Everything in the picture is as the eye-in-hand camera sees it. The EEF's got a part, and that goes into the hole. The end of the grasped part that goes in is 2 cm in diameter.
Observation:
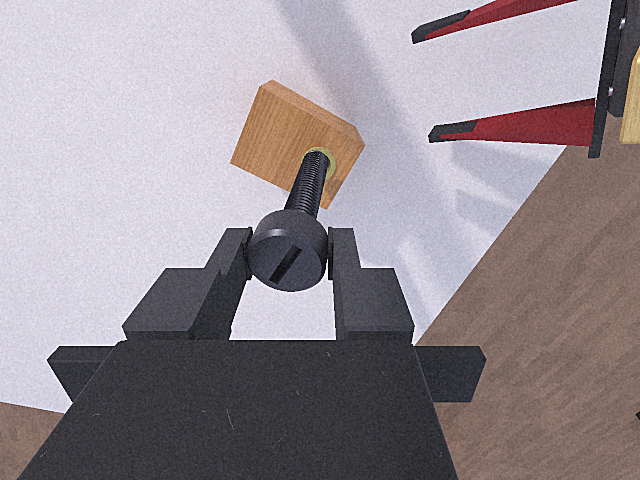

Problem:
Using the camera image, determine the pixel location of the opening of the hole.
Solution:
(318, 165)
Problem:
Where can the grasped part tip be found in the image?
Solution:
(315, 162)
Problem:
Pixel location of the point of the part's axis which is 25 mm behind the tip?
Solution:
(311, 176)
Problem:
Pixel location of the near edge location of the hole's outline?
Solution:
(318, 152)
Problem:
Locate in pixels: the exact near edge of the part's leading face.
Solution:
(315, 150)
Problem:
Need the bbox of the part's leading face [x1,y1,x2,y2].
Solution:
[304, 150, 327, 173]
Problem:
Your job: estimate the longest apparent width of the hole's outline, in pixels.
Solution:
25 px
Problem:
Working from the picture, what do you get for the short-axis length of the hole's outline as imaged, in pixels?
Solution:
24 px
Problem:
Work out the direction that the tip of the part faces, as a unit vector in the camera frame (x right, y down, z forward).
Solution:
[0.11, -0.59, 0.80]
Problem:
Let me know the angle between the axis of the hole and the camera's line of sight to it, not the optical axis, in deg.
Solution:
17°
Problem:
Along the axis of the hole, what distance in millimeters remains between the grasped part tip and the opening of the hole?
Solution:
Hard to tell from this far: roughly 7 to 35 mm. A closer look would settle it.
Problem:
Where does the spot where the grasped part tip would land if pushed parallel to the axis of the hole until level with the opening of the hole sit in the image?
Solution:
(315, 156)
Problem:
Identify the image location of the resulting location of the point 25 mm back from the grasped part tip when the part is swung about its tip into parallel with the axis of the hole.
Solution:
(315, 172)
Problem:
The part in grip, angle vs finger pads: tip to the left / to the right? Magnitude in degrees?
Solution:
Right, 6°
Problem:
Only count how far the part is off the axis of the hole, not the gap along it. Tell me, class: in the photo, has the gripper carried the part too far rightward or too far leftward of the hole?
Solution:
It has carried it too far leftward.
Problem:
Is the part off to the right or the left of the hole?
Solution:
It's off to the left.
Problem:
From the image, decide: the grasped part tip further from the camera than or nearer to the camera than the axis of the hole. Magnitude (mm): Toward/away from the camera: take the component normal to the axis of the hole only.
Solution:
Nearer, 7.3 mm
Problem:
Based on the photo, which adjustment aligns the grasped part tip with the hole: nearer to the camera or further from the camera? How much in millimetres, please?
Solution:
Further, 7.3 mm
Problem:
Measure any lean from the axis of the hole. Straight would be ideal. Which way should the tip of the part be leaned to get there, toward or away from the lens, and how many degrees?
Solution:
Away from the lens, 6°
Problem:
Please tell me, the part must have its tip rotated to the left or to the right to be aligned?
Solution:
To the left.
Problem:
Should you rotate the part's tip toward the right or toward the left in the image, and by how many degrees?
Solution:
Toward the left, 6°
